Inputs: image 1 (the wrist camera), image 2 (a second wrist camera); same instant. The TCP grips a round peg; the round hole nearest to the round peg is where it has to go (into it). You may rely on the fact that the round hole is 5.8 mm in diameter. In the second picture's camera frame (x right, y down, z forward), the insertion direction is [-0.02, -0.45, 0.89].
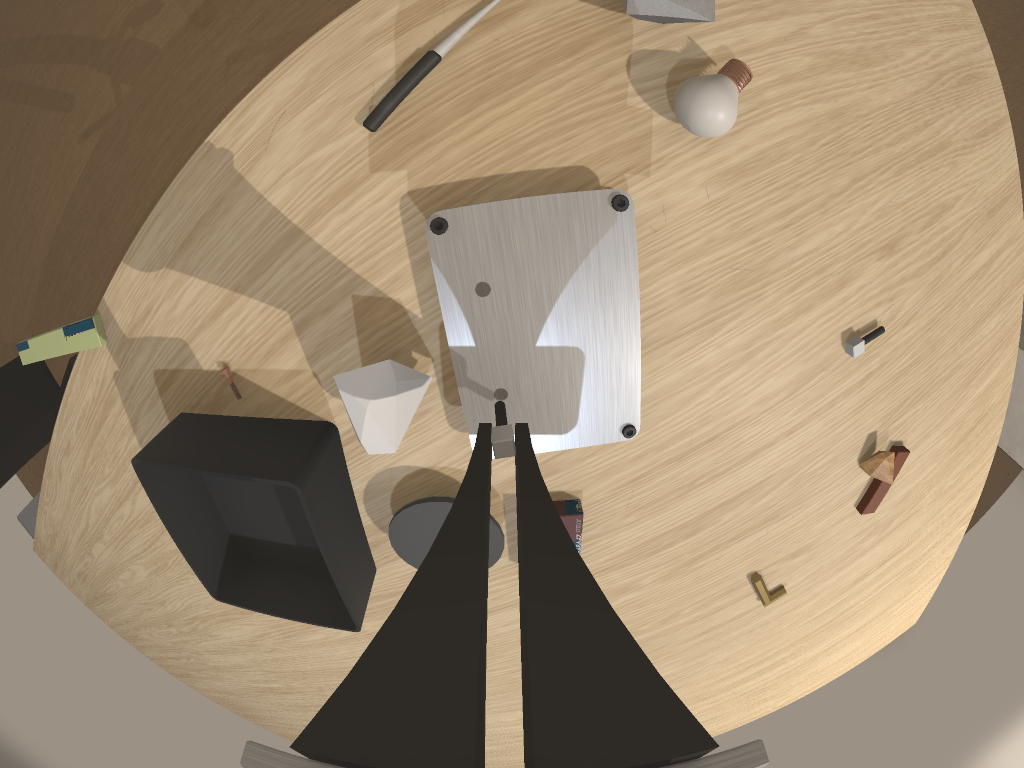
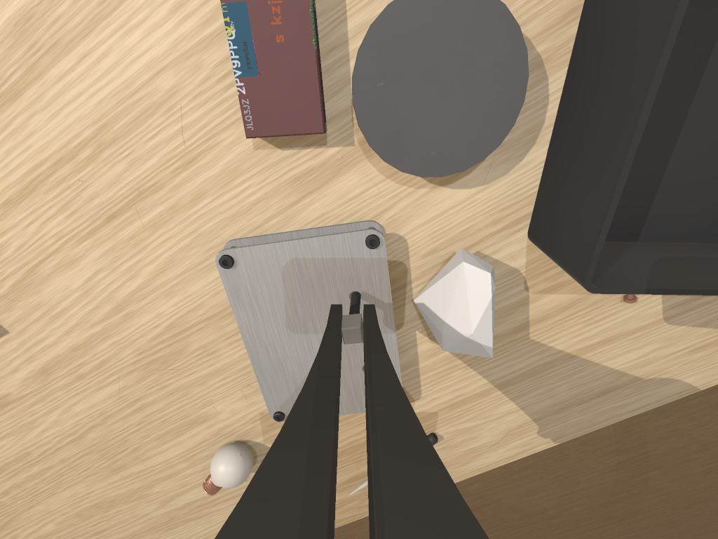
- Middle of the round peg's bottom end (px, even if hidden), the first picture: [499, 405]
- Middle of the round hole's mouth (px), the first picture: [500, 394]
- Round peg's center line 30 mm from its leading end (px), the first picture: [504, 447]
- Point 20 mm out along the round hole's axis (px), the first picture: [500, 419]
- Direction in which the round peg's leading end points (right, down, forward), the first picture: [-0.07, -0.45, 0.89]
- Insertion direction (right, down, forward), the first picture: [-0.02, -0.45, 0.89]
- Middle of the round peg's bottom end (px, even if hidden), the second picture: [356, 295]
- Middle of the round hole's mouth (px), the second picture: [355, 296]
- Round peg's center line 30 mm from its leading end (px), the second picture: [352, 333]
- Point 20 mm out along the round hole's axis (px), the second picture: [355, 320]
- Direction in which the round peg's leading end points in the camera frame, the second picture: [0.04, -0.44, 0.89]
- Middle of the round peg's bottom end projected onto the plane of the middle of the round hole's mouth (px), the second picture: [356, 291]
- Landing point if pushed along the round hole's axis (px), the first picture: [500, 400]
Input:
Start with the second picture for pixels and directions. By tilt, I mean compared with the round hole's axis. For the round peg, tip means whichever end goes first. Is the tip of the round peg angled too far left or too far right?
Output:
Too far right
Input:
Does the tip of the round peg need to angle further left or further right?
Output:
Further left
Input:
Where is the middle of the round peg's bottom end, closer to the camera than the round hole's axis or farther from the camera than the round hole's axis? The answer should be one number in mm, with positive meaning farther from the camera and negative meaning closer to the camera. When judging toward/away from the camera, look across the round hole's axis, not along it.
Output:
-2.9
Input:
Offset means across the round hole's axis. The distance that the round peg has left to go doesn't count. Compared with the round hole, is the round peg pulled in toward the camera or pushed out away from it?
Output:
Pulled in
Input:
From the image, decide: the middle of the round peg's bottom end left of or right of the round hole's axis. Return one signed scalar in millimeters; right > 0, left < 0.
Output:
0.4
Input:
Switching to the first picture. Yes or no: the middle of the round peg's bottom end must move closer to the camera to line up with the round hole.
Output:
Yes
